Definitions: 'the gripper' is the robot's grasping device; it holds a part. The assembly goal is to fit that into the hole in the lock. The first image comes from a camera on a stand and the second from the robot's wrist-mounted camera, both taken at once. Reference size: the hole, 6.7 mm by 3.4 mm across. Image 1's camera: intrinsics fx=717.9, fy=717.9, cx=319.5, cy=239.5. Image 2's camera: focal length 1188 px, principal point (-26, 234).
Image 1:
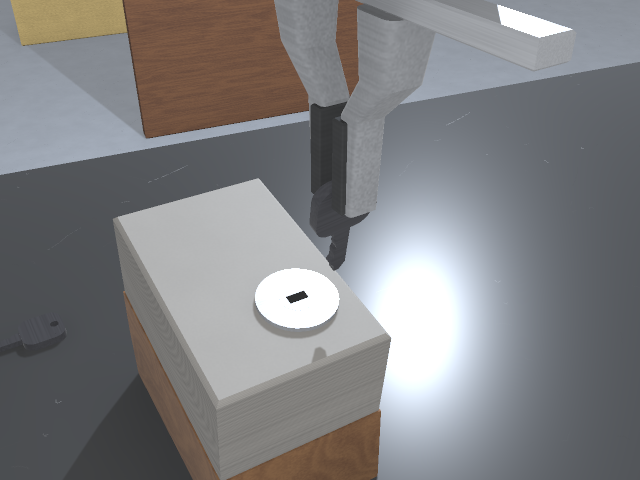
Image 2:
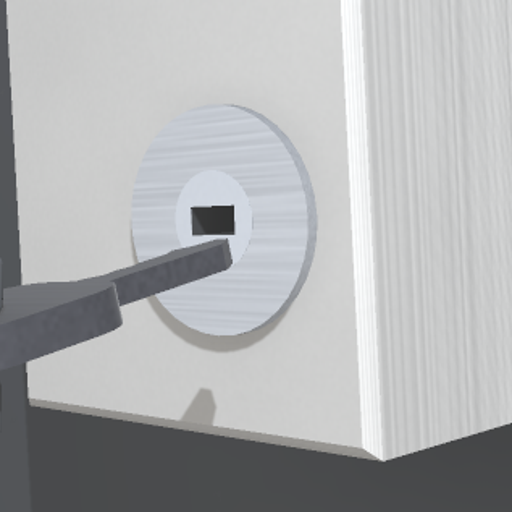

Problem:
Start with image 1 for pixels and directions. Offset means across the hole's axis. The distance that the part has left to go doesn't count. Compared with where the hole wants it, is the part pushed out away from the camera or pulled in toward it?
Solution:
Pushed out

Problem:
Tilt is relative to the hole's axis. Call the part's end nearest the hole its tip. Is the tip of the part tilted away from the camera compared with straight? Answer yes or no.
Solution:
yes

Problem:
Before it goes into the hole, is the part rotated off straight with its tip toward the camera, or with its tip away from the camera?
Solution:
It's rotated with its tip away from the camera.

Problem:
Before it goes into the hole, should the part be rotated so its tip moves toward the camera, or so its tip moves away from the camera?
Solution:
It should be rotated so its tip moves toward the camera.

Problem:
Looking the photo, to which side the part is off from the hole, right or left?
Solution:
Right
